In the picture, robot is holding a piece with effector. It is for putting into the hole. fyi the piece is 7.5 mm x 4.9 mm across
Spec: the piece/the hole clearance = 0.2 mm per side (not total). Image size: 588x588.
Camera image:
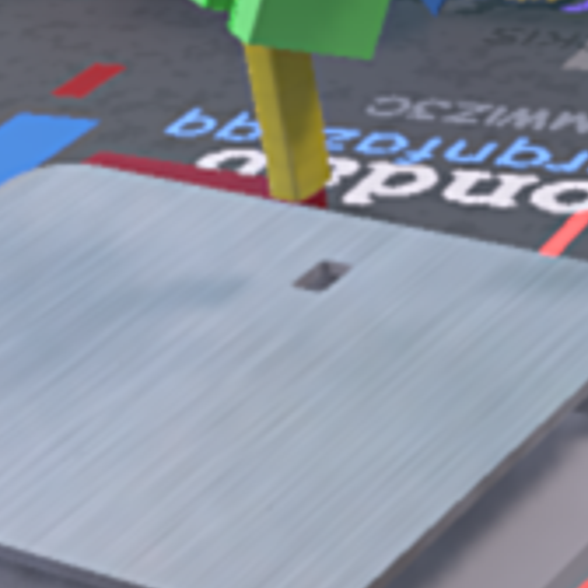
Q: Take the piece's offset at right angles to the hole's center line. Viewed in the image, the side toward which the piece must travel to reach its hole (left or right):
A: Right
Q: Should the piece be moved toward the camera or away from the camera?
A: away from the camera
